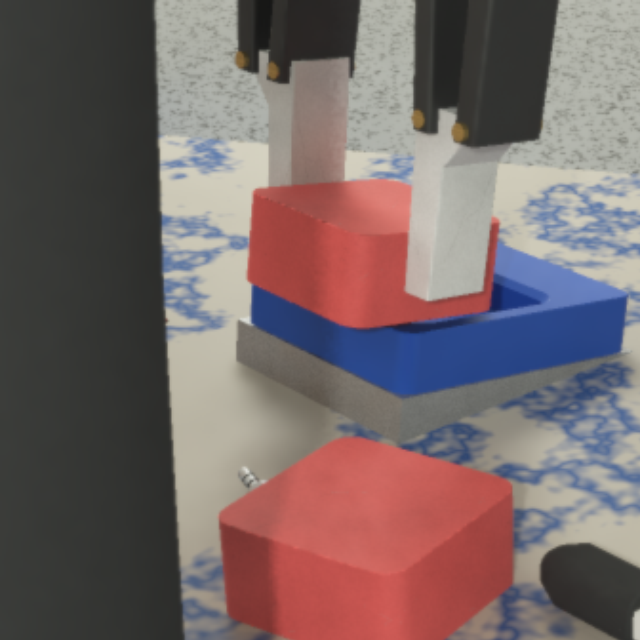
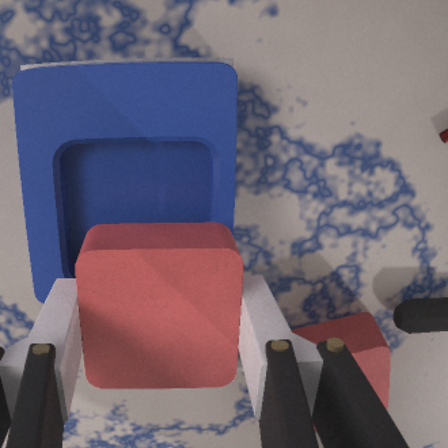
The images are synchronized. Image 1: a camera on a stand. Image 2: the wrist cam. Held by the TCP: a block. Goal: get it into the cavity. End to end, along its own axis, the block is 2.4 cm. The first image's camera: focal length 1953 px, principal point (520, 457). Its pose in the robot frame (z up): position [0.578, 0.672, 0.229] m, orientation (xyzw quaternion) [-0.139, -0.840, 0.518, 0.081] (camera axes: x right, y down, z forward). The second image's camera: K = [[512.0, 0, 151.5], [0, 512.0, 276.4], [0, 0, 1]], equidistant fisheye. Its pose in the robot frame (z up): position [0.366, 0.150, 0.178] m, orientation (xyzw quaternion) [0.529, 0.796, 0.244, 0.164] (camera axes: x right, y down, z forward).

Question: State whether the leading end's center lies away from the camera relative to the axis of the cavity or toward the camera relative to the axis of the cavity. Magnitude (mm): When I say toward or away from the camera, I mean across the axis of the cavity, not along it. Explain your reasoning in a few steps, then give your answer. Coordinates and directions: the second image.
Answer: The second image: leading end at (159, 290), cavity at (137, 217)
The first image: leading end at (368, 293), cavity at (425, 285)
Let g be the gap along the axis, d the offset away from the second image's camera, and s the offset to the right in the second image
s ≈ 8.4 mm
In the second image it looks 24.8 mm out along the axis: 0.33 g + 0.94 d - 0.07 s = 24.8
In the first image it looks -3.6 mm out along the axis: 0.96 g - 0.18 d - 0.22 s = -3.6
Solving: g = 3.0 mm, d = 25.9 mm
Final answer: away, 25.9 mm

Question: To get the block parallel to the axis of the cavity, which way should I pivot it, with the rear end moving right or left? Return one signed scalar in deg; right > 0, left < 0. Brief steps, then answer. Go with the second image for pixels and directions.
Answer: Leading end at (159, 290)
20 mm back along its center line: (160, 317)
If it were straight, that would be at (160, 319)
The difference has a component of 0.0 px left
At about 3.13 px/mm, that's 0.0 / 3.13 = 0.0 mm
Its rear end leans asin(0.0 / 20) = 0° that way
Final answer: 0

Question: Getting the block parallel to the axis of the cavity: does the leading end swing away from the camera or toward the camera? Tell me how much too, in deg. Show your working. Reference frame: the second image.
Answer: If it were straight, the block would be seen about 27° from end-on
It's seen about 26° from end-on
Its rear end leans 27 - 26 = 1° toward the camera, so its leading end points away from the camera
Final answer: toward, 1°

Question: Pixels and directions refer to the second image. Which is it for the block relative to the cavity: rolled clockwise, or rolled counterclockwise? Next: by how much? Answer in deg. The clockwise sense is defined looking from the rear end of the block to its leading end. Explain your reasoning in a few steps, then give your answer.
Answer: Across its leading end, its midline runs from (89, 291) to (230, 289)
Matched to the cavity, that would run from (89, 291) to (230, 289)
So it's rolled about 0°
Final answer: 0°
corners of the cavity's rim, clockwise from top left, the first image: (297, 271), (435, 251), (553, 299), (413, 323)
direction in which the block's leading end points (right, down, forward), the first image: [-0.12, 0.93, 0.34]
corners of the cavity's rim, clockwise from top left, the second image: (56, 146), (214, 142), (210, 284), (69, 286)
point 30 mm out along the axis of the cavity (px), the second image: (134, 252)
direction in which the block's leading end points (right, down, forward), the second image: [0.01, -0.41, 0.91]
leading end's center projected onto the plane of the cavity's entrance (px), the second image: (159, 286)
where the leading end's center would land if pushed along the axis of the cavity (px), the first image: (367, 304)
